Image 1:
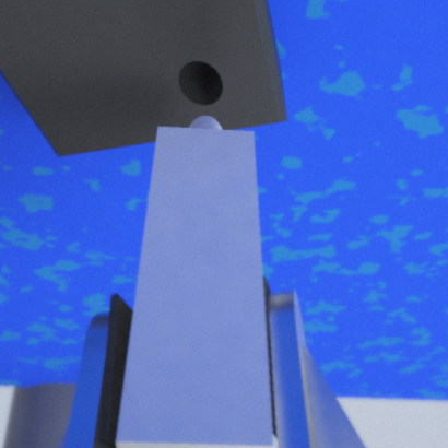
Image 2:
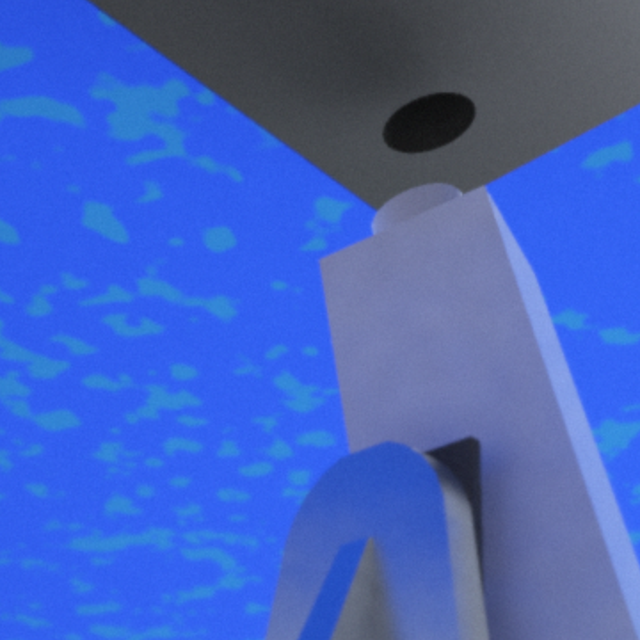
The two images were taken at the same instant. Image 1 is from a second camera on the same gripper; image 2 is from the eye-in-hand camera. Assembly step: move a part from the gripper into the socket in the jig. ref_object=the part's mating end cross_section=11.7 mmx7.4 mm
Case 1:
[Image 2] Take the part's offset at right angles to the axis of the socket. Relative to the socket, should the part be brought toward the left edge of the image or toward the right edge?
It should be brought toward the right edge.
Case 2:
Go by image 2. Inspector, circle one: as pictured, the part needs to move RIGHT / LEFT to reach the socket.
Right
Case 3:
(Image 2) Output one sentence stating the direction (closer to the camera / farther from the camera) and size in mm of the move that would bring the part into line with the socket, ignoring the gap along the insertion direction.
Move it 1.7 mm closer to the camera.
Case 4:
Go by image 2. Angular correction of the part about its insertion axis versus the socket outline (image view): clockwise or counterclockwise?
counterclockwise
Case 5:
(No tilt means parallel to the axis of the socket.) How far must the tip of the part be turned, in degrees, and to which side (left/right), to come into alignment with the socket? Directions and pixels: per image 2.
9 degrees, right
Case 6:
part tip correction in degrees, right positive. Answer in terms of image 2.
9
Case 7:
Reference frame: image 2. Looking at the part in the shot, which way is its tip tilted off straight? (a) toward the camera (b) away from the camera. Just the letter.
b
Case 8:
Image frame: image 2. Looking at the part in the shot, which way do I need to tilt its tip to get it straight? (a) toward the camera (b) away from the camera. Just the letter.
a
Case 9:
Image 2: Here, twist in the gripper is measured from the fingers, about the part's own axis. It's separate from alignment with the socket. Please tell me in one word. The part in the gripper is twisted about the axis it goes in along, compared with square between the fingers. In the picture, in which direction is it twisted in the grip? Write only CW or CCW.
CW
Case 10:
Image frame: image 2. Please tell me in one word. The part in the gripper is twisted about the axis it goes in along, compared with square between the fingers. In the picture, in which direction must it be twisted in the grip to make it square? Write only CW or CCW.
CCW
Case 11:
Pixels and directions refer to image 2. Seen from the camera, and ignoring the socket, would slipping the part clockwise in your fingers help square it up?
No
